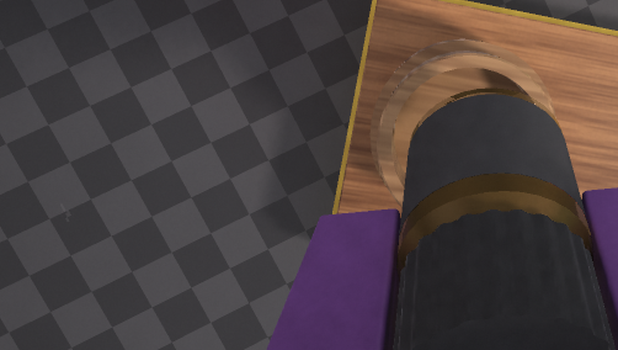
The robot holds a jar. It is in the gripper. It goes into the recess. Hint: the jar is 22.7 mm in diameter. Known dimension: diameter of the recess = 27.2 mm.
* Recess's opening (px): [469, 144]
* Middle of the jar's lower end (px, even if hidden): [486, 144]
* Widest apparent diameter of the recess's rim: 155 px
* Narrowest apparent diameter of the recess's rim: 150 px
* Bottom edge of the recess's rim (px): [470, 220]
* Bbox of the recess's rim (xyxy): [391, 67, 545, 220]
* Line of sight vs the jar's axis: 39°
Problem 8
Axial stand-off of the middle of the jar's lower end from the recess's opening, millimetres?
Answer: Unclear when looking along the axis: probably 7 to 18 mm. A look from the side would help.
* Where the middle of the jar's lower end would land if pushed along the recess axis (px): [477, 126]
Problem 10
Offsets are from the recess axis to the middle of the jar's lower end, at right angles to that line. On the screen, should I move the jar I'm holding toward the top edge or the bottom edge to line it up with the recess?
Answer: bottom
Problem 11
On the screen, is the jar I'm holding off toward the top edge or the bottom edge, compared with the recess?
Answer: top
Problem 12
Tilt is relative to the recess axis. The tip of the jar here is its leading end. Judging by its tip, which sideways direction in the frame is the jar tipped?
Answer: Right
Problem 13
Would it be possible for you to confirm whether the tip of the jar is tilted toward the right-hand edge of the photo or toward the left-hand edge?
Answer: It is tilted toward the right-hand edge.
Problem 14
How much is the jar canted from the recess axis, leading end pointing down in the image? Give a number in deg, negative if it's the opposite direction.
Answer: -27
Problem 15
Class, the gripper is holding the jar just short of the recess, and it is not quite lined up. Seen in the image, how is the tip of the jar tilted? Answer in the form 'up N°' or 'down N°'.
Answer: up 27°
